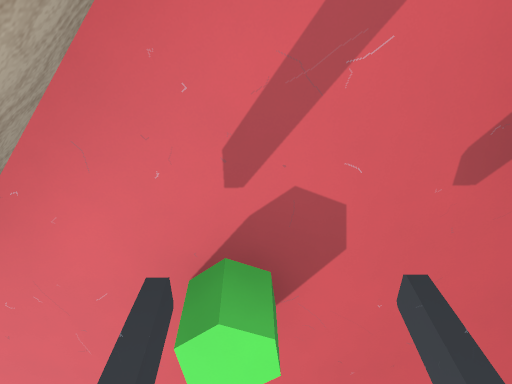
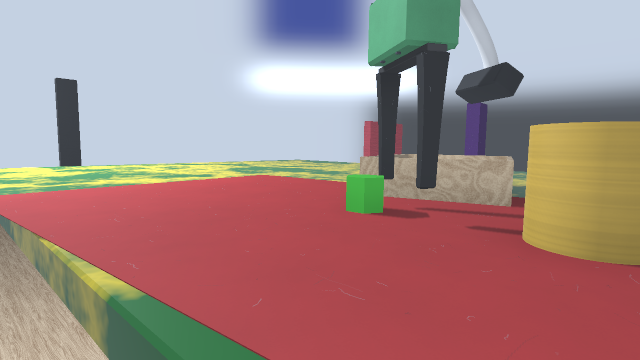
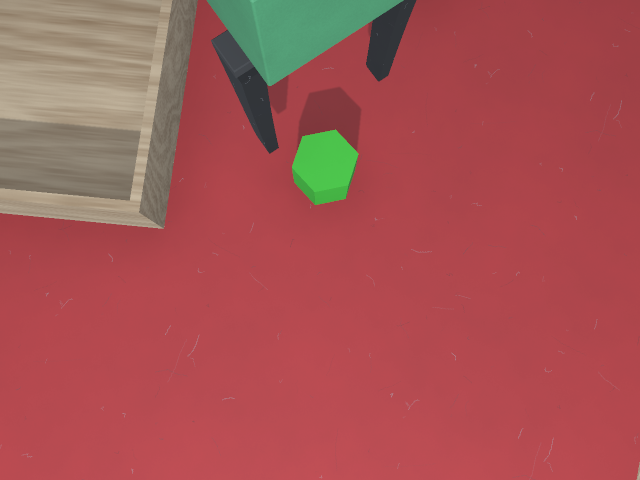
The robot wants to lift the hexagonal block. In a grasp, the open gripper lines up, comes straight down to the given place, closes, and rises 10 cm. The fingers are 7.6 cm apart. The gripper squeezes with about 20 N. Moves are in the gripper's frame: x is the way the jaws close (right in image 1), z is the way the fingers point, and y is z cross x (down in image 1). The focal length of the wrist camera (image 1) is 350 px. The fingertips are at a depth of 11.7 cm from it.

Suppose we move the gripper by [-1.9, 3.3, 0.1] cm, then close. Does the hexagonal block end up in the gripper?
Yes
